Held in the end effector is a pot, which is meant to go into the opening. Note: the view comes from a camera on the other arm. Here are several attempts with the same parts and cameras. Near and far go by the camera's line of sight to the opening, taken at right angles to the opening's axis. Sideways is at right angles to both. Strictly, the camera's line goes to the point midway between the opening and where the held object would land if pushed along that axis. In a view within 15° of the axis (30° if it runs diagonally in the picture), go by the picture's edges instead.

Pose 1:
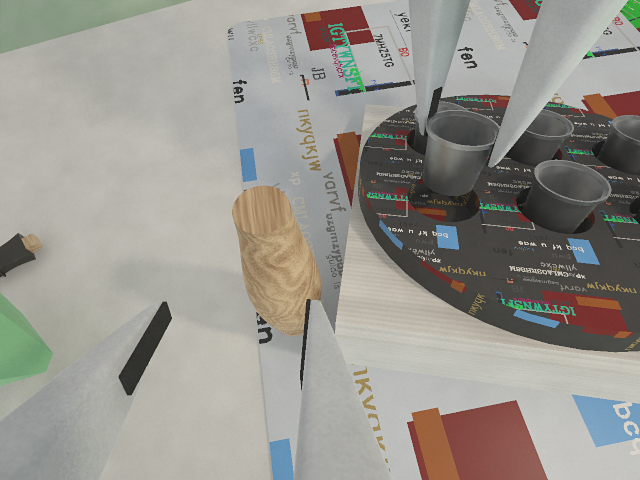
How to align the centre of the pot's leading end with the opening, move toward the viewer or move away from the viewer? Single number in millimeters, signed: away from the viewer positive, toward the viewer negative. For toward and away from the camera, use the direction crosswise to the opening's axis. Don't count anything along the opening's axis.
-4.0

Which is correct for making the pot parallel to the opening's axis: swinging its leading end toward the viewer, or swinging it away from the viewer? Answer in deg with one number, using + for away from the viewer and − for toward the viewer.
0

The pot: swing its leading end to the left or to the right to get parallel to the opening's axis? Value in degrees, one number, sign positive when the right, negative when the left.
0
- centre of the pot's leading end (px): [447, 180]
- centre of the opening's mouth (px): [443, 197]
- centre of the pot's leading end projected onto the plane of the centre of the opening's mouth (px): [443, 193]

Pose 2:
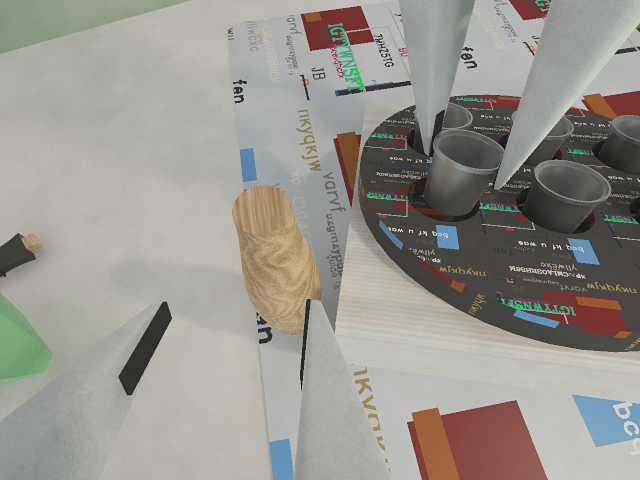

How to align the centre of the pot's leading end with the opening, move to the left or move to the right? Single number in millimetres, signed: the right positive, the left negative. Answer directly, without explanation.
-2.5

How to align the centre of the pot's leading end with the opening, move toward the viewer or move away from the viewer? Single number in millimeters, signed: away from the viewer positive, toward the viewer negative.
3.1

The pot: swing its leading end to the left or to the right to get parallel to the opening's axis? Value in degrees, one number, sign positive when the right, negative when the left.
5
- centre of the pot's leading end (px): [447, 199]
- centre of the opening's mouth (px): [443, 197]
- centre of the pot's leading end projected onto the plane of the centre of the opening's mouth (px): [446, 202]

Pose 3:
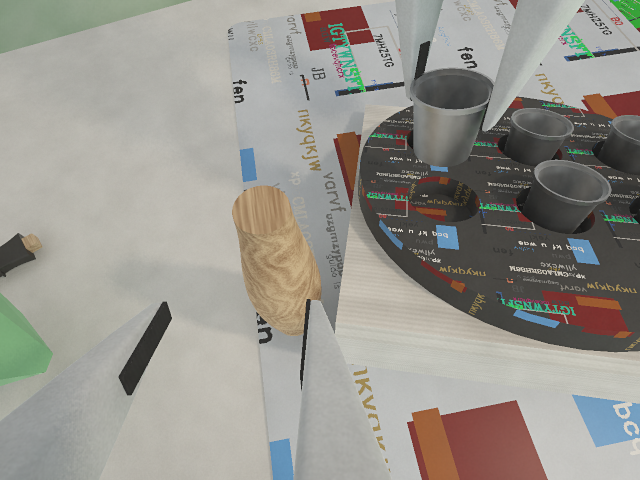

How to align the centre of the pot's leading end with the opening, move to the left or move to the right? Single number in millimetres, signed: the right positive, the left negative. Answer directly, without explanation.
7.2

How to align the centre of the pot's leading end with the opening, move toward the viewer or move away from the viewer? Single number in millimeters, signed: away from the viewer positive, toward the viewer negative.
4.4

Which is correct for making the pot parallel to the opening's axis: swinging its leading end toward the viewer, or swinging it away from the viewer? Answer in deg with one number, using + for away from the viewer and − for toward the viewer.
-6

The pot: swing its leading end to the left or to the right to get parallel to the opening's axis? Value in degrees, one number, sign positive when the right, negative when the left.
-4
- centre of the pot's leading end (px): [441, 149]
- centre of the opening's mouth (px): [443, 197]
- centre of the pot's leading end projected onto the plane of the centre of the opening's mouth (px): [428, 199]

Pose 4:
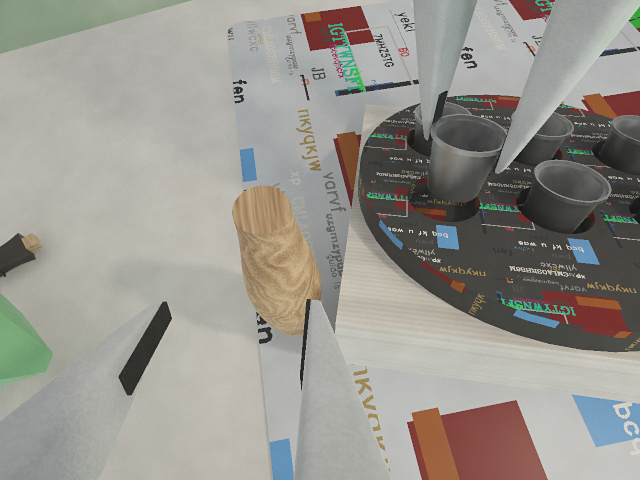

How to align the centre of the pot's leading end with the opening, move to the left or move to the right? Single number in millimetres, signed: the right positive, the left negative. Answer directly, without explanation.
-2.6

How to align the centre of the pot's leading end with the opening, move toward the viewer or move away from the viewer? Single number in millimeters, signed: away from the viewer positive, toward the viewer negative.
1.3

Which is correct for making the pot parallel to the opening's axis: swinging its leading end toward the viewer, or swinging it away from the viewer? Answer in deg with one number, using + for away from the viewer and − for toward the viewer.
0

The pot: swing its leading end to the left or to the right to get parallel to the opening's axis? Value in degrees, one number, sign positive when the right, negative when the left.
0
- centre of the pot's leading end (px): [452, 186]
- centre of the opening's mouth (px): [443, 197]
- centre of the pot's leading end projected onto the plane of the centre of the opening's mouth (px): [447, 200]

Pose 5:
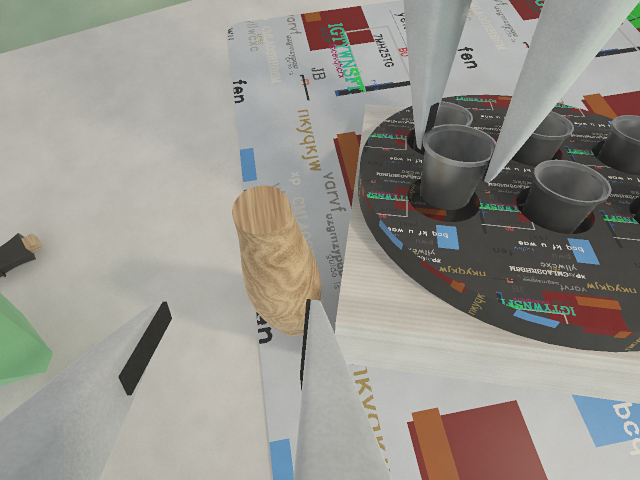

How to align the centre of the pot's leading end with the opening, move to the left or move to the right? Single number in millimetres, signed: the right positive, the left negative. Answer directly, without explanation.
0.0

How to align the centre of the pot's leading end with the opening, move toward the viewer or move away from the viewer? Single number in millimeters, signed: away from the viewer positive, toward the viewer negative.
0.0

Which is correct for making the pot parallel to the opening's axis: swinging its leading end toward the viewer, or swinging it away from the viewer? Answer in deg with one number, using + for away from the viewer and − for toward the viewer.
0

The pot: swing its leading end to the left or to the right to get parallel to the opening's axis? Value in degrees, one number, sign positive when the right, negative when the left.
0
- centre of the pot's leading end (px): [444, 193]
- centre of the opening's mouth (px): [443, 197]
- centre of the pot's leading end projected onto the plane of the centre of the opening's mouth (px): [443, 197]

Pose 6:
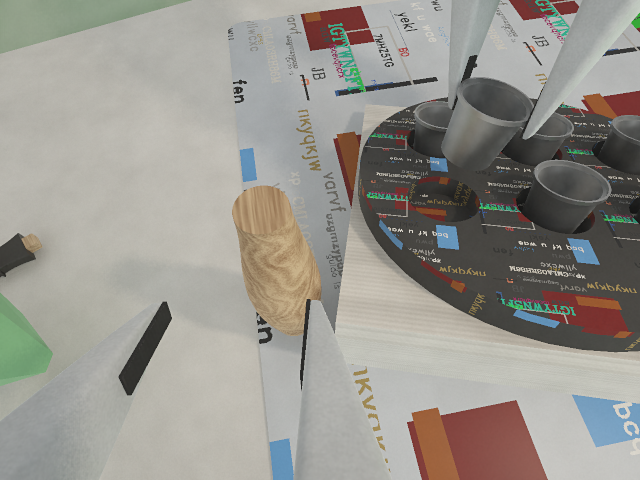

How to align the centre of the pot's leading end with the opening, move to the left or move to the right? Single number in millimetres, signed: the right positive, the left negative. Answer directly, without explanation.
-4.0

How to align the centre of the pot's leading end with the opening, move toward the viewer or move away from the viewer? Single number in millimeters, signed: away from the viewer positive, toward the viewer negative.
-9.8

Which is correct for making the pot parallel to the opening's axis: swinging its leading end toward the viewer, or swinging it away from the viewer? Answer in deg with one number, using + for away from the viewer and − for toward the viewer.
-4

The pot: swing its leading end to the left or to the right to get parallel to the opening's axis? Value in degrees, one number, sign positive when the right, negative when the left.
10
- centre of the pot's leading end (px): [466, 152]
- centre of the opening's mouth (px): [443, 197]
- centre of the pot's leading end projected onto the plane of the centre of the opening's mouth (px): [454, 189]

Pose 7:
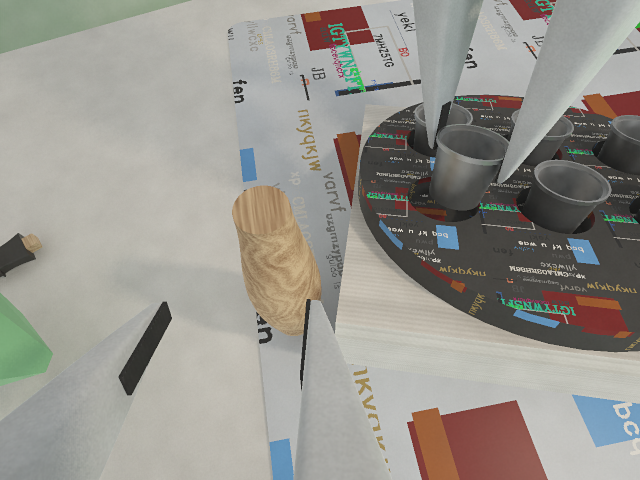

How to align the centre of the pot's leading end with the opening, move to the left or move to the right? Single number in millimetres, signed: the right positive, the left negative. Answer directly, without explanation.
-4.6

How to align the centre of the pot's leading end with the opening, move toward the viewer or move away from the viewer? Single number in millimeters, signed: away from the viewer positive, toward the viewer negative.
1.6

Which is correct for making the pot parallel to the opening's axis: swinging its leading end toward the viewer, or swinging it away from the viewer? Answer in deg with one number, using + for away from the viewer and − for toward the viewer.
3

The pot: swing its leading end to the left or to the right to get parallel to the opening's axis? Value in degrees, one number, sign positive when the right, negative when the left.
2
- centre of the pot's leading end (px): [453, 194]
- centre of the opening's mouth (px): [443, 197]
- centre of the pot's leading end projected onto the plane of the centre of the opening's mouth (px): [451, 201]

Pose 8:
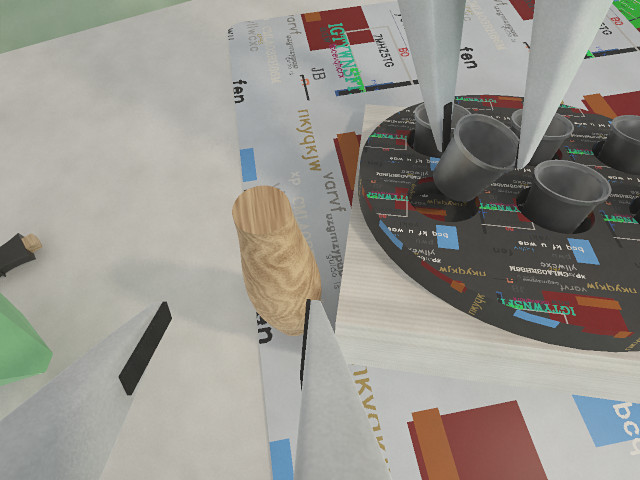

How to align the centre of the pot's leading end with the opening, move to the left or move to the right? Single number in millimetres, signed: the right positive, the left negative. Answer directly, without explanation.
-3.5

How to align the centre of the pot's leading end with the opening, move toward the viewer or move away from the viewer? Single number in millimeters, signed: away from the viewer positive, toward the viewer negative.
-6.7

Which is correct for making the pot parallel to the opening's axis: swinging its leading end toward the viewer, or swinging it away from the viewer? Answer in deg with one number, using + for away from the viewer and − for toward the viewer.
-8

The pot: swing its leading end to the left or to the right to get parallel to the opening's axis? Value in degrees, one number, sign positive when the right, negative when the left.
17
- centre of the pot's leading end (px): [455, 181]
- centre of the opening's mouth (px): [443, 197]
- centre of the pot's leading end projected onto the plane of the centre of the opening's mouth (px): [452, 192]
